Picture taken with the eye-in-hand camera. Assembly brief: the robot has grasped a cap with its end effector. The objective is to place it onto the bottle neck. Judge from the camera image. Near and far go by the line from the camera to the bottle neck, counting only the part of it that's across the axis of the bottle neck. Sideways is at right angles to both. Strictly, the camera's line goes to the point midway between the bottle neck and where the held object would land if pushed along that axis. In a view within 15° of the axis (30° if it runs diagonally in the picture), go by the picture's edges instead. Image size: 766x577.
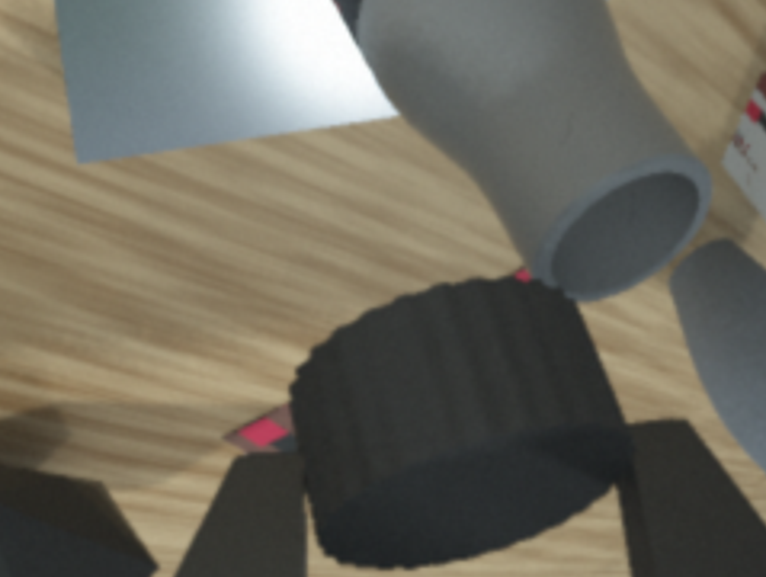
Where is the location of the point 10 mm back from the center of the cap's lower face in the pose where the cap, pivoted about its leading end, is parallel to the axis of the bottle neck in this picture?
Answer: (475, 455)

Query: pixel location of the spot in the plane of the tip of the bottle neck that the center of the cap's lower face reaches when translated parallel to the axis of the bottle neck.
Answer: (411, 308)

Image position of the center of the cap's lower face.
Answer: (438, 369)

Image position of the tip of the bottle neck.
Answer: (627, 236)

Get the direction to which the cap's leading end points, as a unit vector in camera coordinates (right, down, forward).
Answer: [-0.14, -0.67, 0.73]

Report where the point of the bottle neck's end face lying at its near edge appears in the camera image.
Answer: (608, 182)

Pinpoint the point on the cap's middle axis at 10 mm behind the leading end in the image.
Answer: (466, 459)

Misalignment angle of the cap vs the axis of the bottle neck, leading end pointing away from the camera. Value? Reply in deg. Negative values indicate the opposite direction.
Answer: 0

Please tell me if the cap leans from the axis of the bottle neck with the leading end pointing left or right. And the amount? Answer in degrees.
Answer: 6° right

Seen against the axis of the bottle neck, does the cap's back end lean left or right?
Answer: Left

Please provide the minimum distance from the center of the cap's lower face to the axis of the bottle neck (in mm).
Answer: 25
